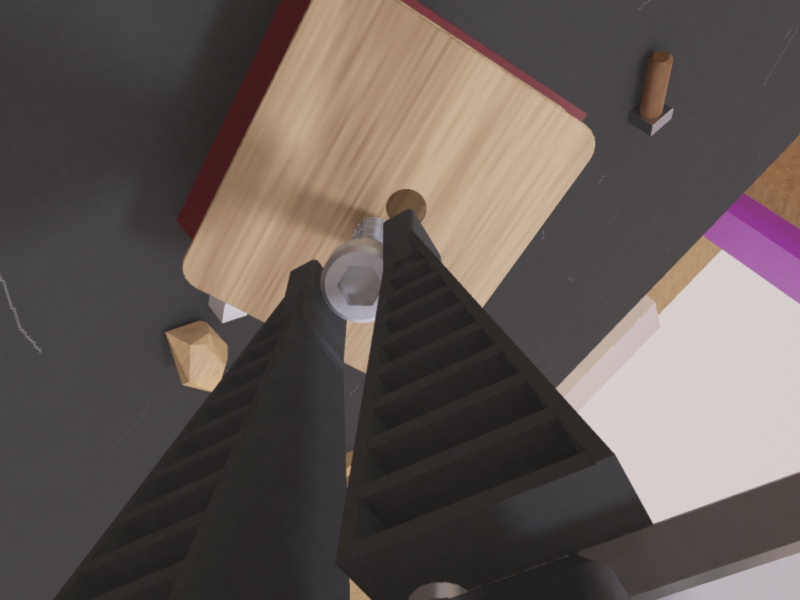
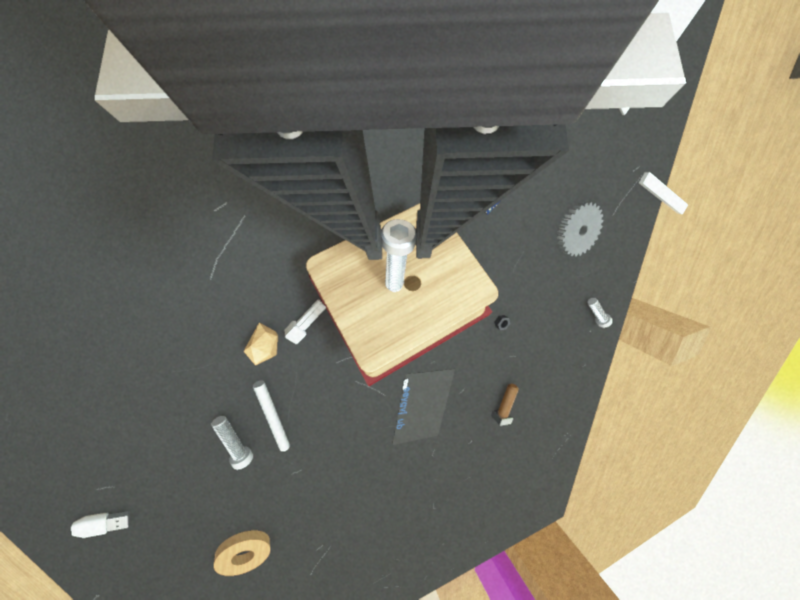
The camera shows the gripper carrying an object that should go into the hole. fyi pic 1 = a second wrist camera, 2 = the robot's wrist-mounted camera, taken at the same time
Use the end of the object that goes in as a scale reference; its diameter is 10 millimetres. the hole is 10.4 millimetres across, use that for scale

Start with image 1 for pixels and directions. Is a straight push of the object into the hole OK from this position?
No. Swing the object's tail end 8° away from the viewer, pivoting on its leading end. Move the object 8 mm to the right and 7 mm toward the viewer. Then push it straight in.
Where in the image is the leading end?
[373, 235]
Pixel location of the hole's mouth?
[406, 208]
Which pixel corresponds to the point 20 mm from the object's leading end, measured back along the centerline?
[369, 253]
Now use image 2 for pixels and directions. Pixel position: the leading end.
[394, 284]
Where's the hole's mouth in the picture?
[412, 282]
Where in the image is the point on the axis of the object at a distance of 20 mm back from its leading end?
[396, 264]
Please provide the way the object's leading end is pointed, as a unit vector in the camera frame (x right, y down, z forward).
[-0.07, 0.42, 0.90]
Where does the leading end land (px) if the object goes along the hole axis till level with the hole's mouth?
[394, 285]
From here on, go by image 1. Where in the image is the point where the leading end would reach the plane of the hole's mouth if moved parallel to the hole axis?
[374, 232]
